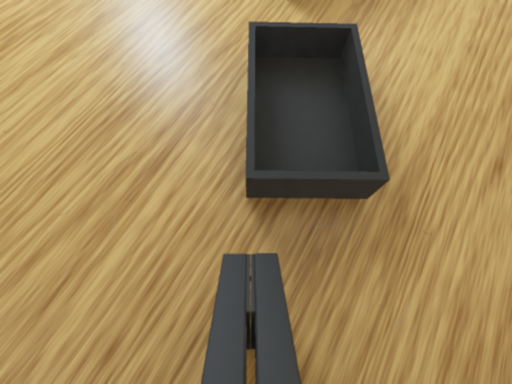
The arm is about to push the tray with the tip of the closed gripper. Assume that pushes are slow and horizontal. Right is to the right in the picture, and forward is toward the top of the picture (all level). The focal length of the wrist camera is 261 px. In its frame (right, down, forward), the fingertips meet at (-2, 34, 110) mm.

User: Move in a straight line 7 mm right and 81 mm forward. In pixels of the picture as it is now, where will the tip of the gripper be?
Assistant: (265, 117)

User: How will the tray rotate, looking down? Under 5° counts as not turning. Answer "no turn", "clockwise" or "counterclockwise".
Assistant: clockwise
